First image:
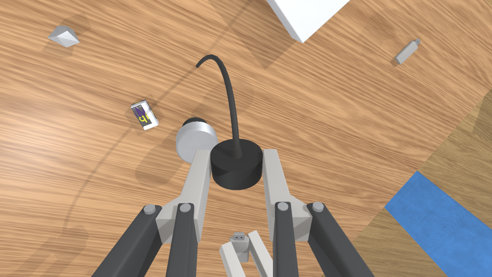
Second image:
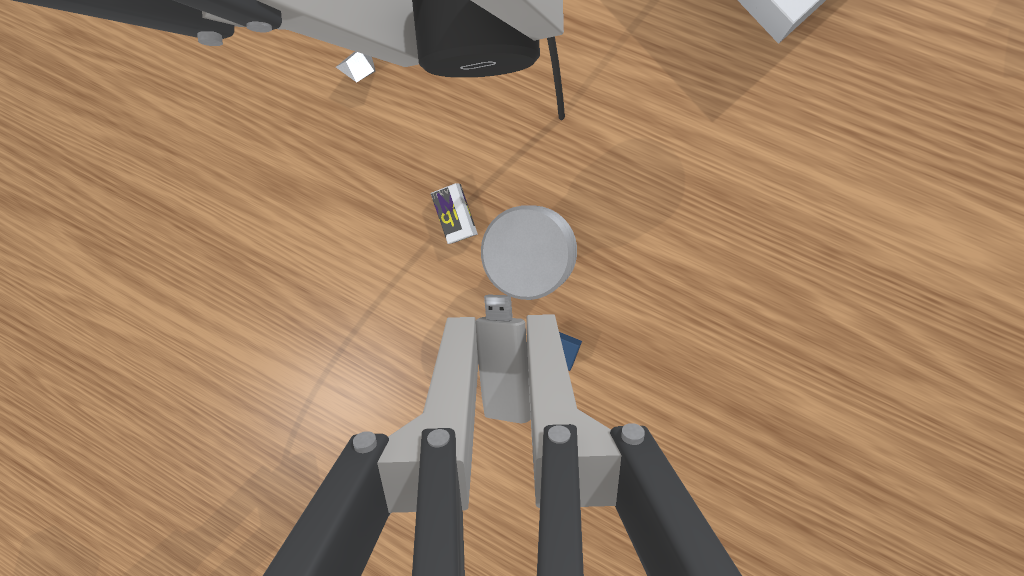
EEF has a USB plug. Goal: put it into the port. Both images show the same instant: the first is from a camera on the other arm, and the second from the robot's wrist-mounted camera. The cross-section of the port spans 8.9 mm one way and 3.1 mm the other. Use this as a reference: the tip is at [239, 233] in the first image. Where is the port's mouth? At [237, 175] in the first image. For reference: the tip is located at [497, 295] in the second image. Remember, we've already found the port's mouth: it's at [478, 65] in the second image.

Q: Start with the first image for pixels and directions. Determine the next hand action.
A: Twist the USB plug 2° clockwise, as seen from its tail end. Then guide it straight in.

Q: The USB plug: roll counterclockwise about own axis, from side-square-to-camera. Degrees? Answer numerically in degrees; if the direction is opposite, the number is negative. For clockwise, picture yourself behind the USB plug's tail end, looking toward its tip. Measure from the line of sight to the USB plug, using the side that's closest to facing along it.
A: 4

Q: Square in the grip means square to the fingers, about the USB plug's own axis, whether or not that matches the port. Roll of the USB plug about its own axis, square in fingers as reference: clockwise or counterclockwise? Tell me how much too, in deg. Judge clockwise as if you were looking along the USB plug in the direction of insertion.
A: counterclockwise, 29°
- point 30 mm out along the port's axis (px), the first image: [238, 207]
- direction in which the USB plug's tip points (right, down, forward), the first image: [0.00, -0.81, -0.59]
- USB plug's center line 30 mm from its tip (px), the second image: [505, 396]
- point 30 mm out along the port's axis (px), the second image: [488, 184]
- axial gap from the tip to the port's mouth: 60.5 mm
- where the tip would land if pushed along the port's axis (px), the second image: [477, 65]
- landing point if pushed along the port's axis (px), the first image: [237, 175]
